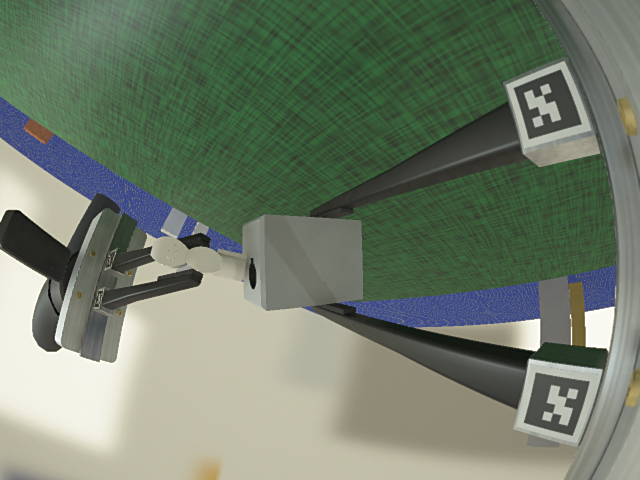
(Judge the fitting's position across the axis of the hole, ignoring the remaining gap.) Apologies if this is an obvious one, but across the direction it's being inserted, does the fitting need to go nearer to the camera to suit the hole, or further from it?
nearer
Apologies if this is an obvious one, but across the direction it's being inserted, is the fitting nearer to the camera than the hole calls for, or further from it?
further
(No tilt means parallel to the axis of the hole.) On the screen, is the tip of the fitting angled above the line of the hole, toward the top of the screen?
No
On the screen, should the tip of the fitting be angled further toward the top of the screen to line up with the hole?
Yes
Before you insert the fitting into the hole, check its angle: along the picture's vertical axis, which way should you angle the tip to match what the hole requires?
Up
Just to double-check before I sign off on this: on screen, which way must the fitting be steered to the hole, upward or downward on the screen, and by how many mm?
Downward, 3 mm
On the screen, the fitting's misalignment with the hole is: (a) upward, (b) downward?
(a) upward
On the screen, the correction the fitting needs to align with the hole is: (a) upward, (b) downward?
(b) downward
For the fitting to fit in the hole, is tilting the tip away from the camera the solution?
Yes
